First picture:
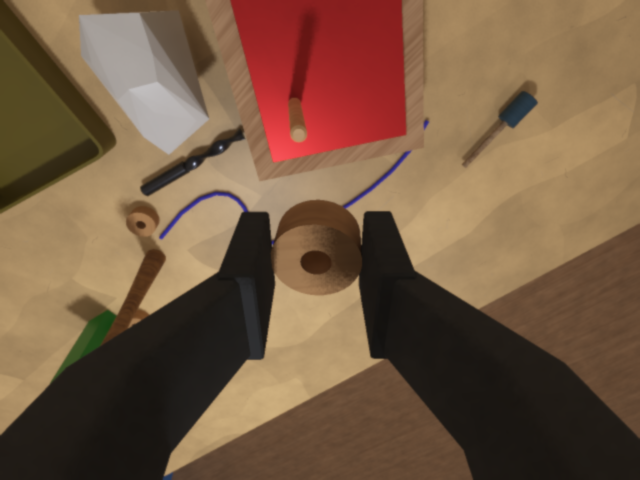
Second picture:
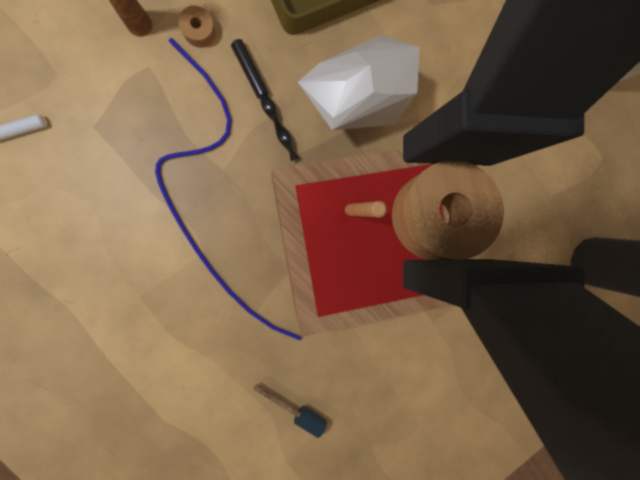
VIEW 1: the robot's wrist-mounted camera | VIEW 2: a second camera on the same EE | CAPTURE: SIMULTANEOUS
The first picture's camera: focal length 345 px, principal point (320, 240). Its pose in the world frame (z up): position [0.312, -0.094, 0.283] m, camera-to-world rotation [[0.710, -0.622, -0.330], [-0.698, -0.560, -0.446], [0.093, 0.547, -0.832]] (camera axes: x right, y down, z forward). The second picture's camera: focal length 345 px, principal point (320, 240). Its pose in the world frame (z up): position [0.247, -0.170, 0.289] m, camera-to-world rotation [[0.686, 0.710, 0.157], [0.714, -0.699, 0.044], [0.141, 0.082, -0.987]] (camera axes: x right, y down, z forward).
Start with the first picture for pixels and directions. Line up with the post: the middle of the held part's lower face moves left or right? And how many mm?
left, 1.5 mm
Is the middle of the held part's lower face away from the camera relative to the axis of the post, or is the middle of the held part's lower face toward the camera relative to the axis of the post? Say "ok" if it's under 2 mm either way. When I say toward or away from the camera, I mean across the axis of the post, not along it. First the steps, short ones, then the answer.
The first picture: leading end at (318, 235), post at (298, 134)
The second picture: leading end at (434, 216), post at (379, 209)
Let g be the gap along the axis, d the offset away from the first picture's camera, and s the offset to the right in the first picture
s ≈ 1.5 mm
In the first picture it looks 28.6 mm out along the axis: 0.28 g + 0.96 d - 0.02 s = 28.6
In the second picture it looks 14.9 mm out along the axis: 0.31 g - 0.95 d + 0.09 s = 14.9
Solving: g = 73.4 mm, d = 8.4 mm
=> away
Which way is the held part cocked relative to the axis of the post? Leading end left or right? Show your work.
Leading end at (318, 235)
10 mm back along its center line: (316, 256)
If it were straight, that would be at (322, 255)
The difference has a component of 5.9 px left
At about 3.72 px/mm, that's 5.9 / 3.72 = 1.6 mm
Its rear end leans asin(1.6 / 10) = 9° that way, so its leading end points right
=> right
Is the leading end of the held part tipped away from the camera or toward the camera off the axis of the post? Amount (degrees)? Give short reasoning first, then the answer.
If it were straight, the held part would be seen about 33° from end-on
It's seen about 36° from end-on
Its rear end leans 36 - 33 = 3° away from the camera, so its leading end points toward the camera
=> toward, 3°
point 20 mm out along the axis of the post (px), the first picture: (300, 148)
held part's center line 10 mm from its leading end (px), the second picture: (451, 211)
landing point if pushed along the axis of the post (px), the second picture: (363, 214)
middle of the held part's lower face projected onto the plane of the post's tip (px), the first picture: (304, 151)
